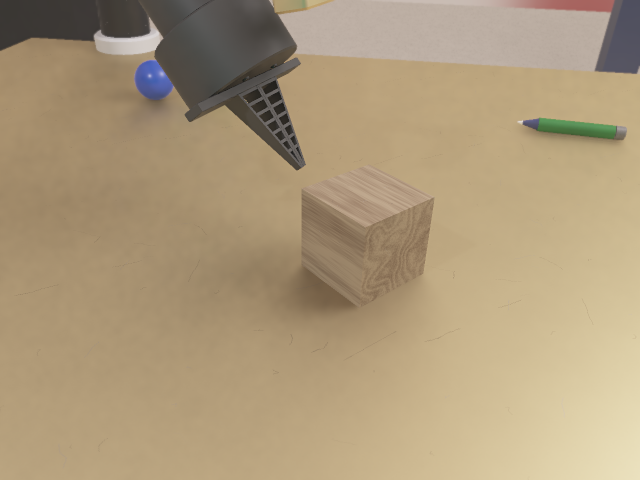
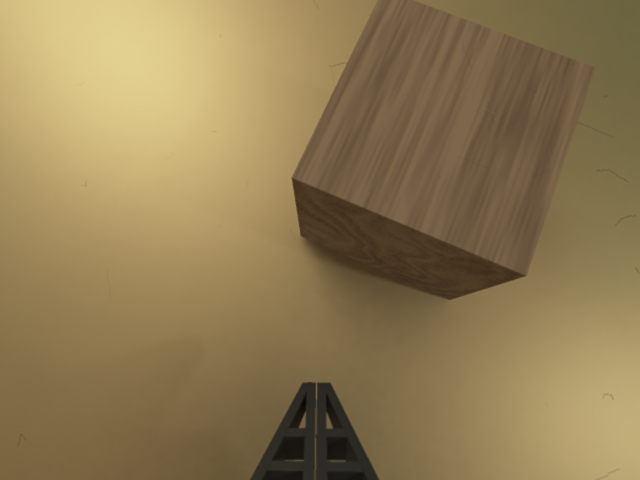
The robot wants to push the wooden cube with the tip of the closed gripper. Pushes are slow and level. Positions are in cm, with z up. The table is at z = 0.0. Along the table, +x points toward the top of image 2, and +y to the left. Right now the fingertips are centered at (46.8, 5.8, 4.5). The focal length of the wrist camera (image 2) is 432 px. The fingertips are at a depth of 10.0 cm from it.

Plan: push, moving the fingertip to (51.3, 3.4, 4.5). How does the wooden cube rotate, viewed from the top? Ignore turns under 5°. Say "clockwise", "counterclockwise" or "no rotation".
no rotation

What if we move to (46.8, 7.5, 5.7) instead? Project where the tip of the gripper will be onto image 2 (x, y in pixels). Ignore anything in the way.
(233, 396)

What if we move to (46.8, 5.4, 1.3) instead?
(330, 378)
